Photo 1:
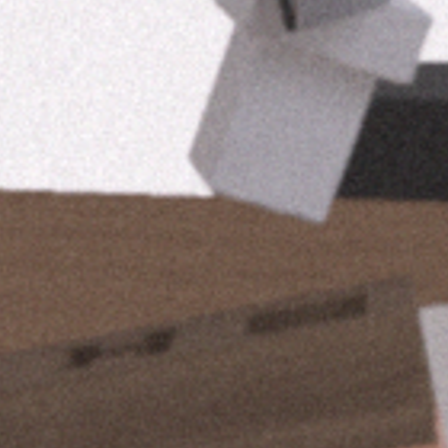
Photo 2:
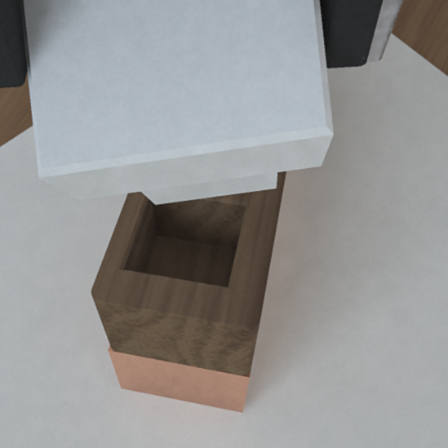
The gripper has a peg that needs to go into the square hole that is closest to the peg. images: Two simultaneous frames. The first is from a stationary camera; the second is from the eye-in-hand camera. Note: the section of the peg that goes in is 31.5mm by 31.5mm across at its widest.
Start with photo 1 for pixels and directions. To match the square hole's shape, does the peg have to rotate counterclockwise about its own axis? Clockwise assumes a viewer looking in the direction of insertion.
no
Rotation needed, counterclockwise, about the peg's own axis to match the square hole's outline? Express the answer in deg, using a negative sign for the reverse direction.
-16
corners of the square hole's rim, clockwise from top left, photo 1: (246, 313), (365, 290), (363, 314), (238, 338)
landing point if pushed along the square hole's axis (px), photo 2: (208, 219)
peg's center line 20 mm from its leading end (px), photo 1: (278, 120)
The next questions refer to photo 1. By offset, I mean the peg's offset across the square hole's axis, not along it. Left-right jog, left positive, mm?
-6.6 mm
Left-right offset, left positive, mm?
6.6 mm
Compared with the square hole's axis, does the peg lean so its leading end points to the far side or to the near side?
far side
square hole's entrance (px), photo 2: (187, 234)
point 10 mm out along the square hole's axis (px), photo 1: (295, 276)
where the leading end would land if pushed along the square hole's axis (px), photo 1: (277, 315)
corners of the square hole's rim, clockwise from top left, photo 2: (150, 189), (246, 204), (228, 285), (123, 267)
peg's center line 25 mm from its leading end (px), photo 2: (195, 98)
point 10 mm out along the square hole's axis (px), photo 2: (185, 213)
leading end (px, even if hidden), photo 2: (209, 137)
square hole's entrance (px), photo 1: (303, 314)
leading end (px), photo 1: (252, 193)
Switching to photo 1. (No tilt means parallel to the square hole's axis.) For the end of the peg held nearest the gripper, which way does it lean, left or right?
right
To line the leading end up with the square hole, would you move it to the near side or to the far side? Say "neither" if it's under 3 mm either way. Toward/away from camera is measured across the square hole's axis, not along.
near side
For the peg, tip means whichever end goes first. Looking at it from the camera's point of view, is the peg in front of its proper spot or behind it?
behind
